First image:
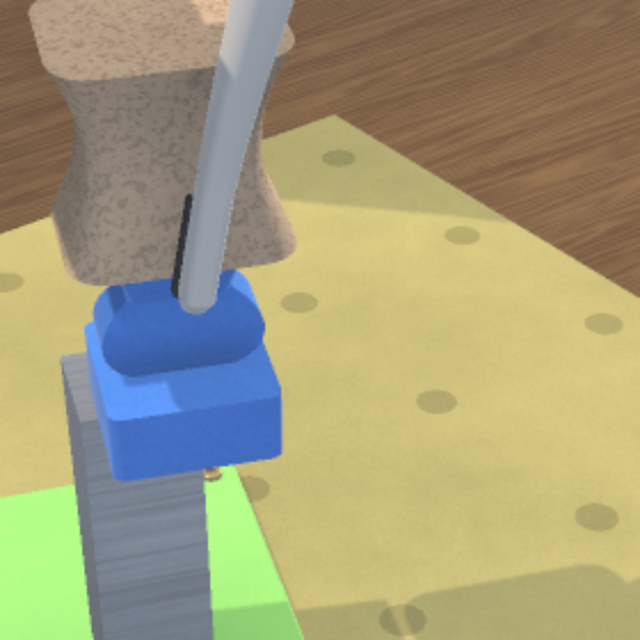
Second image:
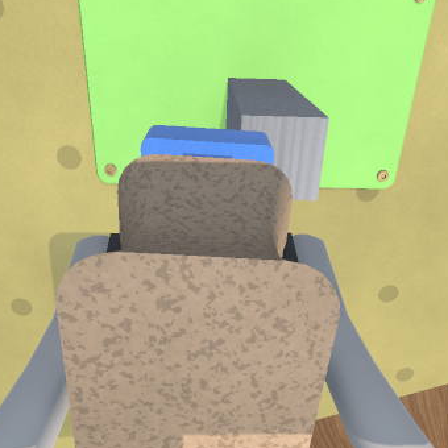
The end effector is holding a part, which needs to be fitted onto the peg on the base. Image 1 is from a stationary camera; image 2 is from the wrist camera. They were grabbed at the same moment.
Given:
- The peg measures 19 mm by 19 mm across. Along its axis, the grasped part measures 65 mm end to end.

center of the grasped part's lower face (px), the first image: (184, 419)
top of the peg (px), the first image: (128, 379)
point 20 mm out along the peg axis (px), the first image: (119, 272)
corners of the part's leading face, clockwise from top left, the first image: (89, 383), (249, 359), (285, 458), (114, 484)
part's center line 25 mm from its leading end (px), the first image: (176, 283)
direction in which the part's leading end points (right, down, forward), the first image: [0.00, 0.77, 0.64]
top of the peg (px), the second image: (281, 160)
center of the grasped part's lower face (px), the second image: (206, 186)
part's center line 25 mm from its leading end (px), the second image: (203, 232)
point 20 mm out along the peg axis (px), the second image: (297, 190)
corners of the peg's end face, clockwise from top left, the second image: (241, 115), (329, 117), (317, 200), (237, 199)
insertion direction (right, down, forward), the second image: [-0.04, -0.50, 0.86]
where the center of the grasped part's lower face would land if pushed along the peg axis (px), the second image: (206, 182)
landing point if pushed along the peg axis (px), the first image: (185, 433)

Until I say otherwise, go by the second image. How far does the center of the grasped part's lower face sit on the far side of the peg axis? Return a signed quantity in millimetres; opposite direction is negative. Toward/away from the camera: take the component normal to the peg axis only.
0

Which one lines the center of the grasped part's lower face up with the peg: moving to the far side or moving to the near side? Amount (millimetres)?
0 mm

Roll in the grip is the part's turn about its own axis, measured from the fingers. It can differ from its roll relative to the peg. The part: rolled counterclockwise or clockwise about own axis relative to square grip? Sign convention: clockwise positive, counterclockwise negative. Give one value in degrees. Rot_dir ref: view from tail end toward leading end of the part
3

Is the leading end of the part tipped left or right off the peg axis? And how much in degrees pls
1° right

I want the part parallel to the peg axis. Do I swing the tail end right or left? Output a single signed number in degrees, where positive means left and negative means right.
-1

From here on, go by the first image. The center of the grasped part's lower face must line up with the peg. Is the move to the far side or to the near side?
far side

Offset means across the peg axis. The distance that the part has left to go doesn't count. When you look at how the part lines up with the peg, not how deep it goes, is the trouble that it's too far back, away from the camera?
No

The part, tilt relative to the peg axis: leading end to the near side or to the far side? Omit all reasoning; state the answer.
far side

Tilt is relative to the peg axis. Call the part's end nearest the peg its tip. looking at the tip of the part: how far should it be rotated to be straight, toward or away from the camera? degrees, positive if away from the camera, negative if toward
-2°
